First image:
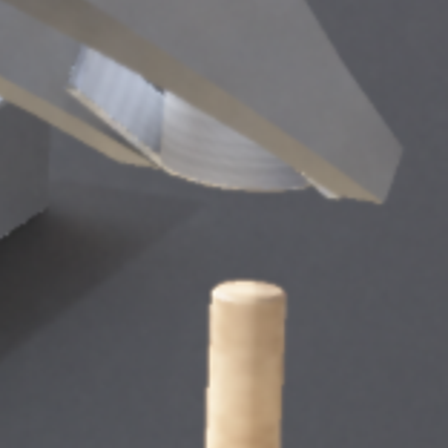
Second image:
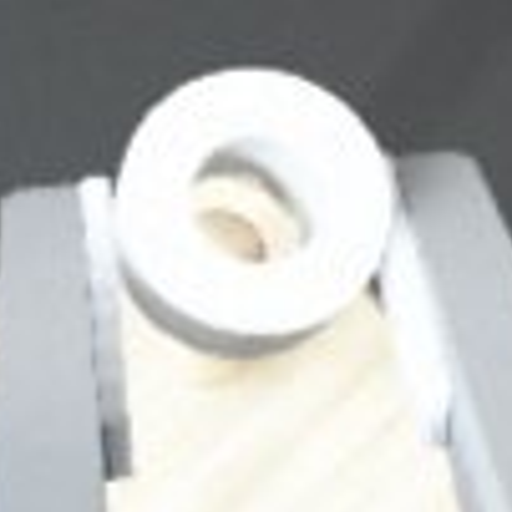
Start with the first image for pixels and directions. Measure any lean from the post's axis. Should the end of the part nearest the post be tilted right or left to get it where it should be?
right

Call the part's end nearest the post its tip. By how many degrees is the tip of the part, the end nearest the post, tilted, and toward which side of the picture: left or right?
3° to the left

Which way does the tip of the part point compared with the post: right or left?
Left

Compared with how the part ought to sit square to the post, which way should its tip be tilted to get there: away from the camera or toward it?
Toward it

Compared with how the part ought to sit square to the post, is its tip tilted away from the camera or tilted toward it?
Away from the camera

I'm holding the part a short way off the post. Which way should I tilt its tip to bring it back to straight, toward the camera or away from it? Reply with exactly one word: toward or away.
toward

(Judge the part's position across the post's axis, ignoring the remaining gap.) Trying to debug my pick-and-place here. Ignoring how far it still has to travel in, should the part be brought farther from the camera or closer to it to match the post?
Farther

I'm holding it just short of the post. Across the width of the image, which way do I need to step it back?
To the right.

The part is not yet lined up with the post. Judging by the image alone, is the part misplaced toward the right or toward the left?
Toward the left
